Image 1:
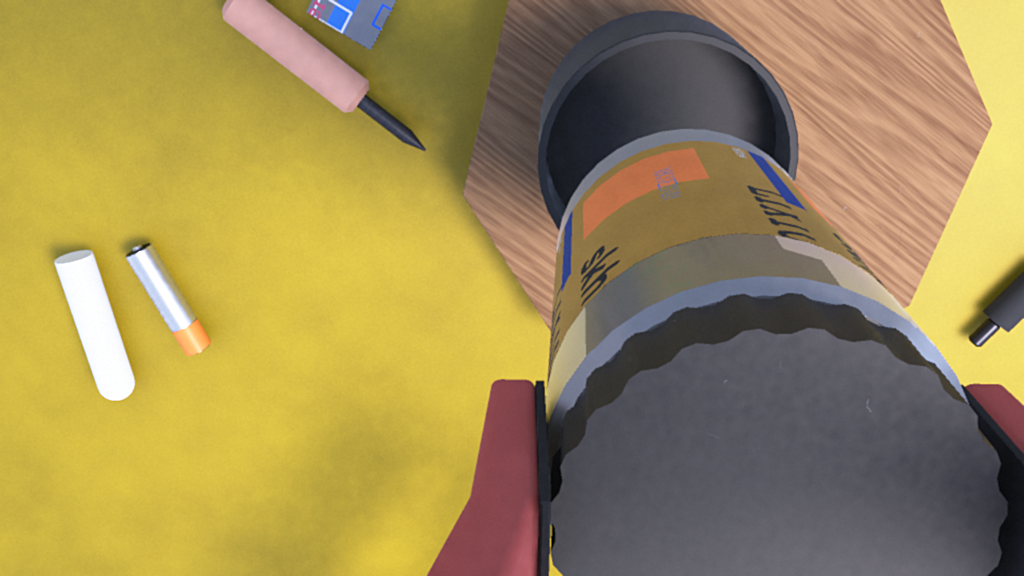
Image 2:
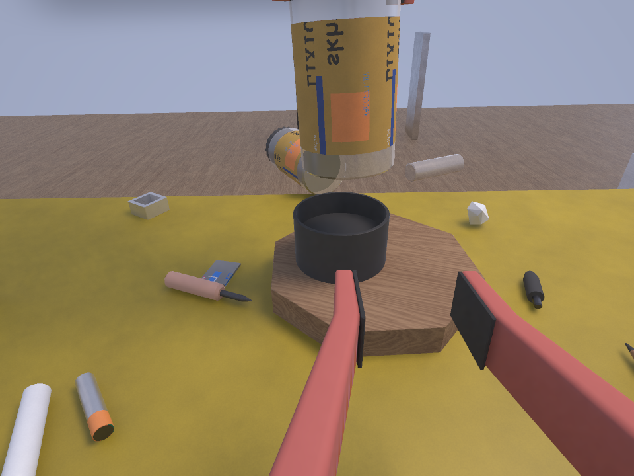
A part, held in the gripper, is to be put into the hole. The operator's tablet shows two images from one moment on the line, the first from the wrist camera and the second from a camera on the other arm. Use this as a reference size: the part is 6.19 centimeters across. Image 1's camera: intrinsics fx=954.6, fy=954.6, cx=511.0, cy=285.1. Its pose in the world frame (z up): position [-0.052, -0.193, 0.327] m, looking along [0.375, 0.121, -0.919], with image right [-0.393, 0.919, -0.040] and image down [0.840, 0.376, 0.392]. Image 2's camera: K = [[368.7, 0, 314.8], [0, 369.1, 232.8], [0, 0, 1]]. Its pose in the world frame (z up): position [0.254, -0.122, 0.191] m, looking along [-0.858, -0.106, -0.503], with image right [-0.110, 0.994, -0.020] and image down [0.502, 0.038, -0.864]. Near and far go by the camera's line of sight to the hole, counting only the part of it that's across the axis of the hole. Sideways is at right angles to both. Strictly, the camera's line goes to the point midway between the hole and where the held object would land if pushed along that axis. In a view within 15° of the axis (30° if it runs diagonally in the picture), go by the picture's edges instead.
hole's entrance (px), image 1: (667, 163)
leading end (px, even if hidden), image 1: (682, 251)
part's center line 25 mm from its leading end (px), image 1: (693, 286)
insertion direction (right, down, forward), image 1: [0.04, -0.39, 0.92]
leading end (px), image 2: (347, 165)
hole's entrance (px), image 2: (341, 211)
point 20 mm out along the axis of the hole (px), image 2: (341, 186)
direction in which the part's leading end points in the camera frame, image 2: [0.06, 0.88, 0.47]
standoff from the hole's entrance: 40.2 mm
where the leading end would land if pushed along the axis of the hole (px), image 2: (346, 217)
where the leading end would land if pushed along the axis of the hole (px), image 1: (664, 201)
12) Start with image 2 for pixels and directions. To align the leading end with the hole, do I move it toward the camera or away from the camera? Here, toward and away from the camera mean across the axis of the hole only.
away
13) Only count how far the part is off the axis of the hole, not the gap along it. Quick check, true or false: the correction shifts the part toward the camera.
False
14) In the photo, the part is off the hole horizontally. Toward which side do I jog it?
The left side
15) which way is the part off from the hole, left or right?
right
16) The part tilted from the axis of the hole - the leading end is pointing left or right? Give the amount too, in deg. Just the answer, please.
2 degrees right
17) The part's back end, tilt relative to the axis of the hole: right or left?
left
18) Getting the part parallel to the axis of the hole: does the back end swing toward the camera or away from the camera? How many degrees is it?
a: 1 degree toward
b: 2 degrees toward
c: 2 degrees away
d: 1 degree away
b
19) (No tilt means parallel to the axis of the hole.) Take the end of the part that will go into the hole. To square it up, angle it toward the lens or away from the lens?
Away from the lens
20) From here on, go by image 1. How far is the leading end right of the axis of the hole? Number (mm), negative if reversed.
-4.4
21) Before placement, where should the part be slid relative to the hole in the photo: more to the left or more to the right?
It should be slid more to the right.
